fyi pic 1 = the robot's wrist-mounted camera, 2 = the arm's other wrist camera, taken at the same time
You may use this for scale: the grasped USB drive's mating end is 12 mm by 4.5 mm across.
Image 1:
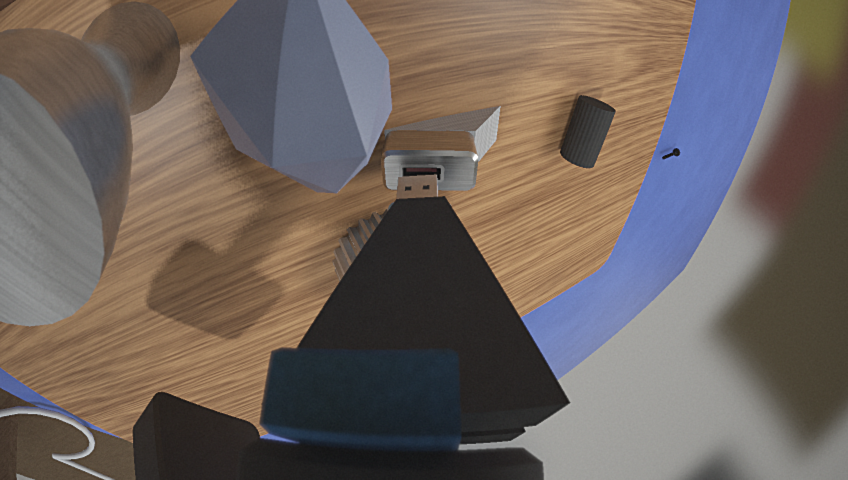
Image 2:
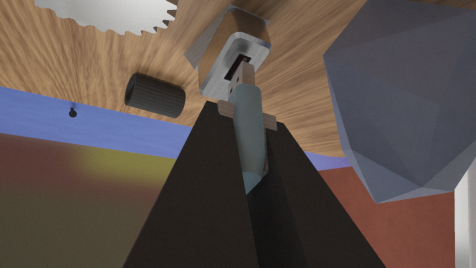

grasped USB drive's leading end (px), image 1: (417, 180)
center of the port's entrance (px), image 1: (421, 173)
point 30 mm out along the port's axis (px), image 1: (418, 240)
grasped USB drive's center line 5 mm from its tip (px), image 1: (417, 191)
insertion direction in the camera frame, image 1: [0.02, -0.71, 0.70]
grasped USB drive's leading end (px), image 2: (240, 75)
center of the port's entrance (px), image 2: (237, 68)
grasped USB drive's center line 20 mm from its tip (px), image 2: (241, 121)
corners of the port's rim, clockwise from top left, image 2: (239, 53), (251, 57), (234, 82), (223, 78)
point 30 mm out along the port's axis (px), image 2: (248, 139)
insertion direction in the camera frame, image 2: [-0.11, -0.80, 0.59]
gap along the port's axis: 0.0043 m
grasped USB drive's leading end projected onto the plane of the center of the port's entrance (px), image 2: (239, 66)
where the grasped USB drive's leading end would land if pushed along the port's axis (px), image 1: (418, 172)
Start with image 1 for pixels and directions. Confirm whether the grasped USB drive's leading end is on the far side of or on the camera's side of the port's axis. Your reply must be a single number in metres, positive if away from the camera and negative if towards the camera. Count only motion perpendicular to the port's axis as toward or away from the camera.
-0.0003
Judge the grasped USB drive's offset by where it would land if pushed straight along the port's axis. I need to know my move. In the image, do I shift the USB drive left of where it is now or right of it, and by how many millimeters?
Right of it, 1.0 mm
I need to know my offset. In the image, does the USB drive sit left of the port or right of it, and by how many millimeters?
Left of it, 1.0 mm
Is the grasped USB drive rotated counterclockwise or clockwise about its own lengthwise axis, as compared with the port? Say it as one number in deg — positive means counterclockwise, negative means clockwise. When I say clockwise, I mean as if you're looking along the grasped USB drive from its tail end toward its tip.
4
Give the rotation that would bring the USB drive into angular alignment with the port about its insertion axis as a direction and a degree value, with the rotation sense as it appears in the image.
clockwise 4 deg
